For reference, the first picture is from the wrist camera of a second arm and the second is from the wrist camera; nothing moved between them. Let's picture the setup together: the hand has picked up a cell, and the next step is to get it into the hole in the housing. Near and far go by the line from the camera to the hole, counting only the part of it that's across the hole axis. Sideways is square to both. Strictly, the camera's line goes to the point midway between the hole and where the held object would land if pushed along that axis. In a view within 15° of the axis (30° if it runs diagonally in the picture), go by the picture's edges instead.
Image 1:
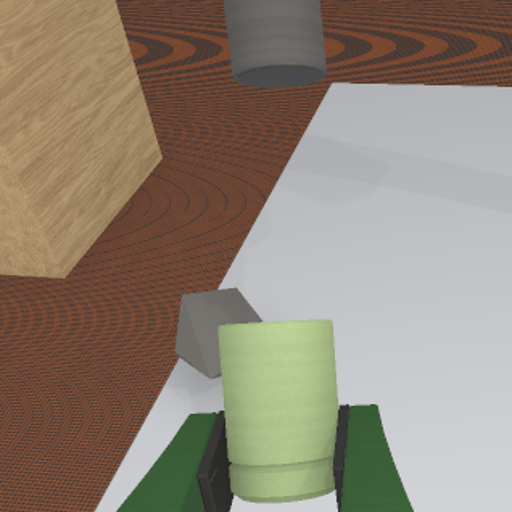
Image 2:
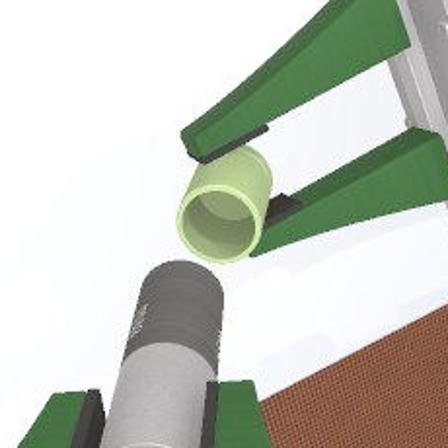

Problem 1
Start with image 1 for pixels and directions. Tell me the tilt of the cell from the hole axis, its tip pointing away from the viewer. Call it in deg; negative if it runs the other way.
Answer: 5

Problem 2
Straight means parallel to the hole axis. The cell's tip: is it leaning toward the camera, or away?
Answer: away

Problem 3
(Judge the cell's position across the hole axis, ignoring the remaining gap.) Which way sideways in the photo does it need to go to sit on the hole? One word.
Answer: left

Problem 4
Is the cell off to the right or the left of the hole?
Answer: It's off to the right.

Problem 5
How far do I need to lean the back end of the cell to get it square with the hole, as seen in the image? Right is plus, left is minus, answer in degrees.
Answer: 2°
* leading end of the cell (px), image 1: [280, 78]
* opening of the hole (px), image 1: [275, 322]
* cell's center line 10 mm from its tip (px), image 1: [274, 23]
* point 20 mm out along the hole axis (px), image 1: [268, 222]
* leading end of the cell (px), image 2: [182, 296]
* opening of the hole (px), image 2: [218, 225]
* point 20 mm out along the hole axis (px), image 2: [207, 259]
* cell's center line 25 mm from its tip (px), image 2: [172, 356]
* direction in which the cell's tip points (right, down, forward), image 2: [-0.06, -0.54, 0.84]
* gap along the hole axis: 47.7 mm
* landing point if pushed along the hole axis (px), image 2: [214, 209]
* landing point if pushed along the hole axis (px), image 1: [297, 321]

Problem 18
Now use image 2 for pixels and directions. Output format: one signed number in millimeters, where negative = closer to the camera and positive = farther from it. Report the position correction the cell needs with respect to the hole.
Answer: 3.9

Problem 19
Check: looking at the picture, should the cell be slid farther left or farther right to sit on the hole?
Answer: Farther right

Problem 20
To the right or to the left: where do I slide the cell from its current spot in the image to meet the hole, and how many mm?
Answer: To the right, 2.5 mm
